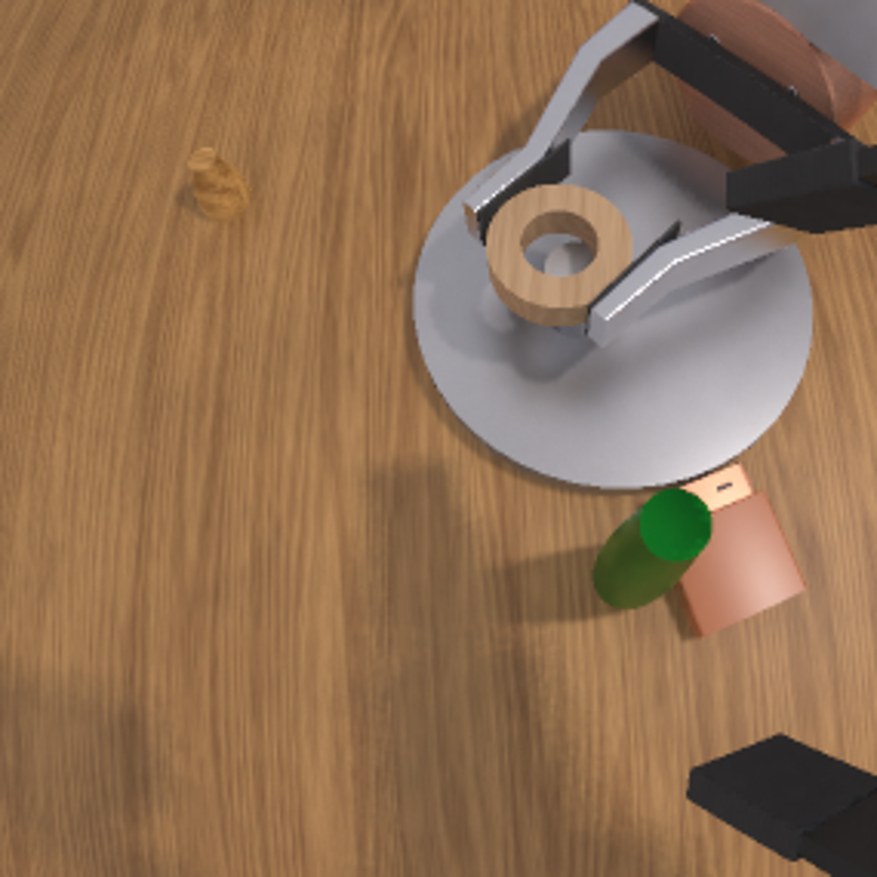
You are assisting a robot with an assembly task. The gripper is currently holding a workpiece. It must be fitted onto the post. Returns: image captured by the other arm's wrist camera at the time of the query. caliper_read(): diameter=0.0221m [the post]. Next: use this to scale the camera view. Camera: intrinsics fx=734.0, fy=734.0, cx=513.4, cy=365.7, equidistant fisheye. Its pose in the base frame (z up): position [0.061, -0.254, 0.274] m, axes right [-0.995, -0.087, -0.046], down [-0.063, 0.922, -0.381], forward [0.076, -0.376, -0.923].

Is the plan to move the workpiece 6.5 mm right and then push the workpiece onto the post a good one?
Yes. It's already straight, so go ahead.
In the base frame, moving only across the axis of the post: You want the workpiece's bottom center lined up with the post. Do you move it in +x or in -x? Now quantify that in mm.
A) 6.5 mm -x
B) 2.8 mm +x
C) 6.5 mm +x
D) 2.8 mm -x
A
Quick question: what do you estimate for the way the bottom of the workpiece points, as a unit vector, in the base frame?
[0.02, 0.00, -1.00]
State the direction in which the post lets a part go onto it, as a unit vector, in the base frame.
[0.00, 0.00, -1.00]
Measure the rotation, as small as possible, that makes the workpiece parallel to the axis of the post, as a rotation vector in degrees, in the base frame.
[0, 1, 0]
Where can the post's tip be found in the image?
(579, 270)
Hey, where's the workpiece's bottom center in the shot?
(558, 264)
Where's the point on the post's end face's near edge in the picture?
(578, 301)
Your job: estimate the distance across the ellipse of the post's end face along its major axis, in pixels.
70 px
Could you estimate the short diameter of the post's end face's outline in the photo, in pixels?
60 px
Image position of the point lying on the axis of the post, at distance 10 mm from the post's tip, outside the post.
(580, 254)
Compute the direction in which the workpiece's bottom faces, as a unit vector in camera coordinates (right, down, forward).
[0.03, 0.38, 0.92]
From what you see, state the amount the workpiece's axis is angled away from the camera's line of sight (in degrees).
30°
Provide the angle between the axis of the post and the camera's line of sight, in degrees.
30°
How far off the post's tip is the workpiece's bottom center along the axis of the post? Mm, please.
3.5 mm
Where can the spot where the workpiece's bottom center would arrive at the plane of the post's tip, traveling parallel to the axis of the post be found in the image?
(558, 270)
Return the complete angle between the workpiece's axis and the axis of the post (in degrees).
1°
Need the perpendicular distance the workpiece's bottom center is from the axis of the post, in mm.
6.5 mm
